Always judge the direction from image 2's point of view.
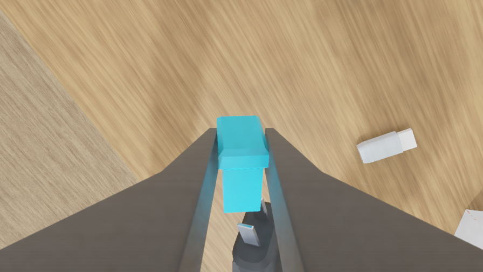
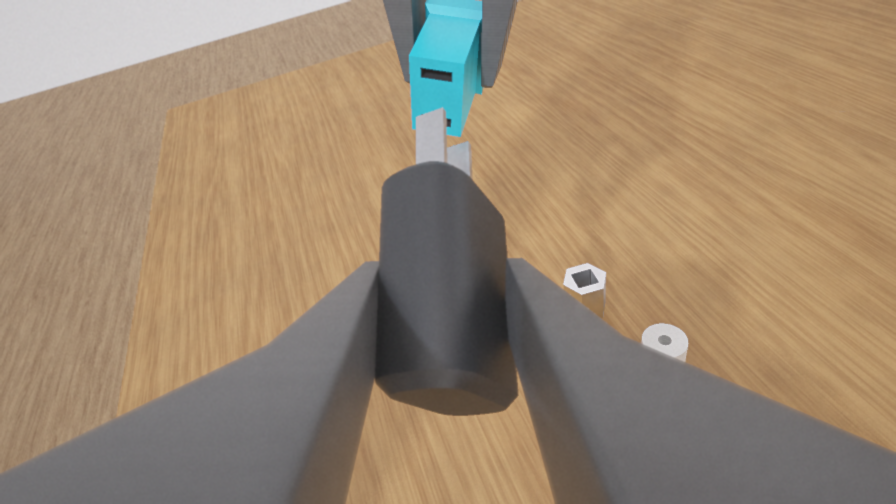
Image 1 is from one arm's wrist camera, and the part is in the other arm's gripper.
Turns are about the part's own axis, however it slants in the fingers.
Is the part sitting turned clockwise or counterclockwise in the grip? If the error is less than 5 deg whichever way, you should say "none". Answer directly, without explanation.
Counterclockwise
